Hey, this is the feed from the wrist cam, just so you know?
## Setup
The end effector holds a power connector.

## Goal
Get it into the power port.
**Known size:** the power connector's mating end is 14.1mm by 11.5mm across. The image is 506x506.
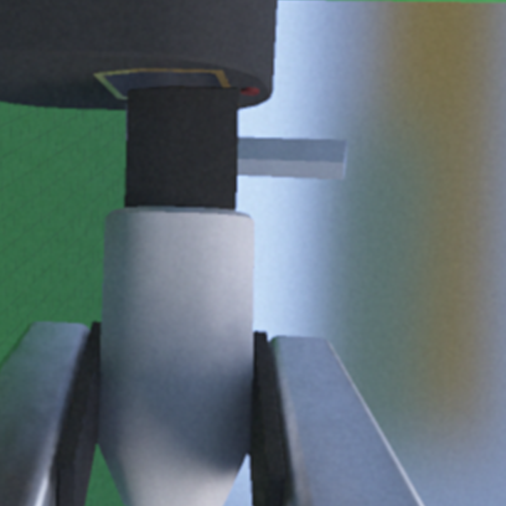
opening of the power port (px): (168, 87)
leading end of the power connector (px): (182, 100)
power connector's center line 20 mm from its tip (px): (178, 284)
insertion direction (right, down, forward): [0.06, -0.99, 0.11]
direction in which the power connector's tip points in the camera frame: [0.02, -0.99, 0.12]
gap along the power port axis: 1.4 mm
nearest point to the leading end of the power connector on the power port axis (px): (167, 99)

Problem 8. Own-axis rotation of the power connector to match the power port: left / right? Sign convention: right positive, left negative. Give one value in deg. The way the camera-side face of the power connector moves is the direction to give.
-9.4

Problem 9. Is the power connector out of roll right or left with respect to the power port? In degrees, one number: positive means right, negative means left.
9.4

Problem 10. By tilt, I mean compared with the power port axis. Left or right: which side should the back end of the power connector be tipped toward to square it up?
Left

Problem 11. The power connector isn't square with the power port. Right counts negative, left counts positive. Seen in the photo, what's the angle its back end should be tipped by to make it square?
2.1°

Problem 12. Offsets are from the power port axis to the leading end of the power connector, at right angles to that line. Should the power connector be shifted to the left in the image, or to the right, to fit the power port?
It should be shifted to the left.
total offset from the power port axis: 1.7 mm
